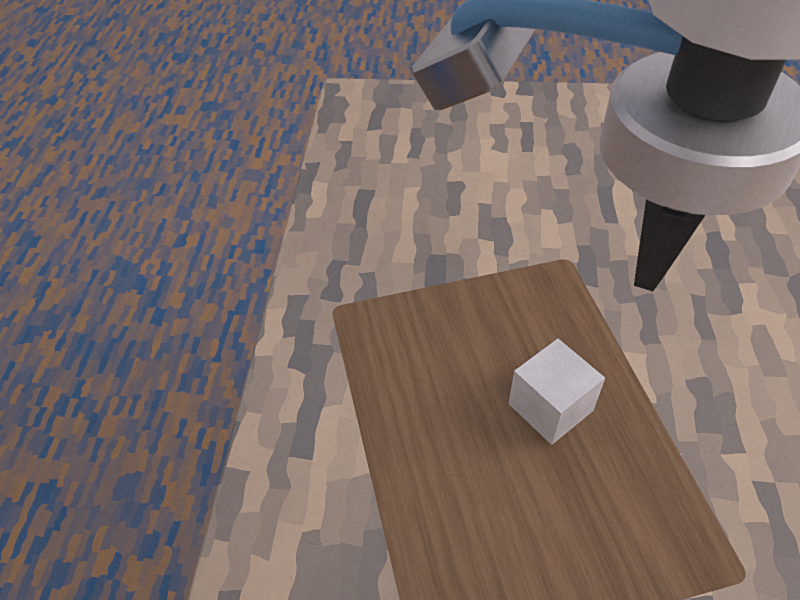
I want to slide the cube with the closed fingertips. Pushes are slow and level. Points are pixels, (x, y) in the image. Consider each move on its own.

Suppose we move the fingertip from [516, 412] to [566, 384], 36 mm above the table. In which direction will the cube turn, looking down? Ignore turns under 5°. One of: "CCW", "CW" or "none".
CCW

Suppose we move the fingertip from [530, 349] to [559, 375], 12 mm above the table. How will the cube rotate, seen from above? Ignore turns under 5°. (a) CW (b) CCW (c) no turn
a

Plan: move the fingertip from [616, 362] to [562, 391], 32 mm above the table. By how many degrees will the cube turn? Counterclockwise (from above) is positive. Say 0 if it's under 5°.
-32
